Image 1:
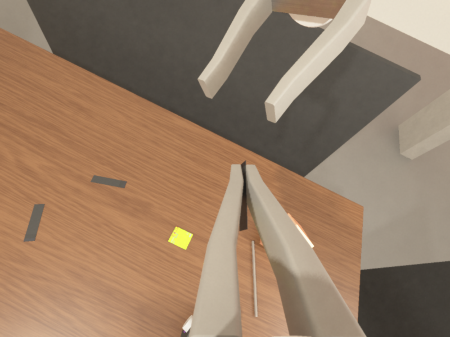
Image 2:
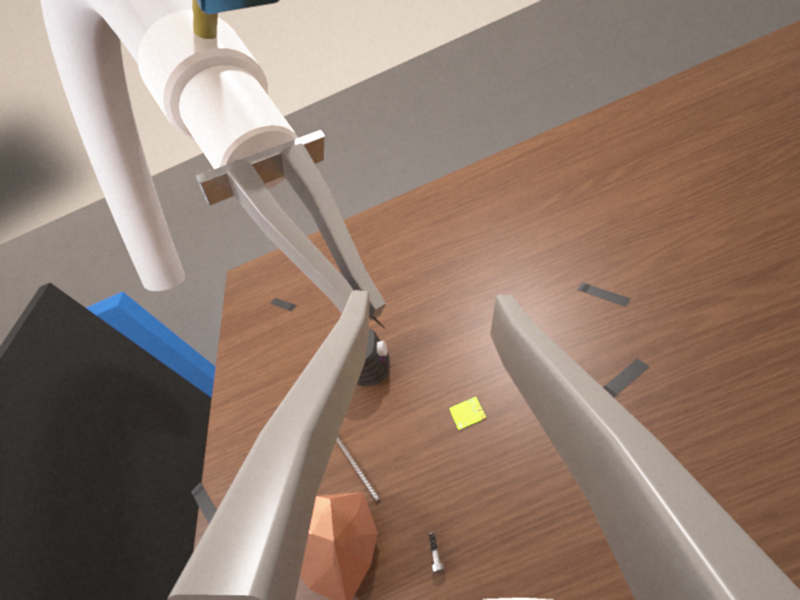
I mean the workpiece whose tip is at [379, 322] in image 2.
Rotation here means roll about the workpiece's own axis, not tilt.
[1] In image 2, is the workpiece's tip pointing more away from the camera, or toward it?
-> toward
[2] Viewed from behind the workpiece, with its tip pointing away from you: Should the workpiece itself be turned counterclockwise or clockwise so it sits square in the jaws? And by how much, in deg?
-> counterclockwise, 20 degrees
